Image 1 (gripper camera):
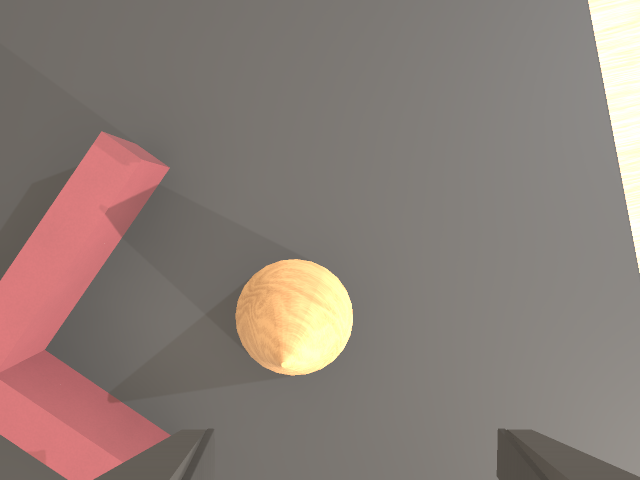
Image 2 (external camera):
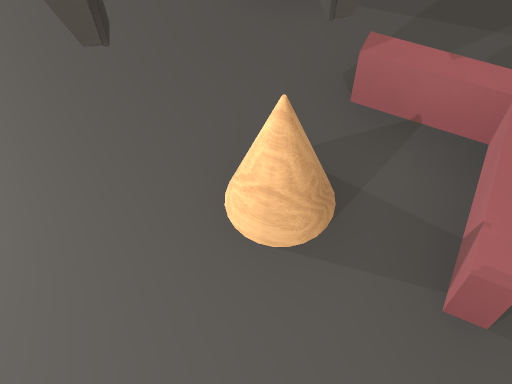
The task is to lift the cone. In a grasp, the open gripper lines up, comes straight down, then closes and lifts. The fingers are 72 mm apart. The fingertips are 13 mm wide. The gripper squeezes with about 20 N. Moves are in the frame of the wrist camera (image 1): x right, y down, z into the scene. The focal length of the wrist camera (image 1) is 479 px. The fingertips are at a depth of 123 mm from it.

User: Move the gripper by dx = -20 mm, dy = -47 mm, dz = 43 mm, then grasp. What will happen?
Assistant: The fingers miss it, and close on air.

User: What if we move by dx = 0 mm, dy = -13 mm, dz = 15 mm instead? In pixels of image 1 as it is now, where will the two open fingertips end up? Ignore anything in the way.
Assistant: [226, 385] and [477, 385]

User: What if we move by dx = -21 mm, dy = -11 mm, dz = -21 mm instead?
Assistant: [96, 443] and [436, 443]

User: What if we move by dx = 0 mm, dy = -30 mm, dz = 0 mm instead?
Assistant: [215, 335] and [496, 335]
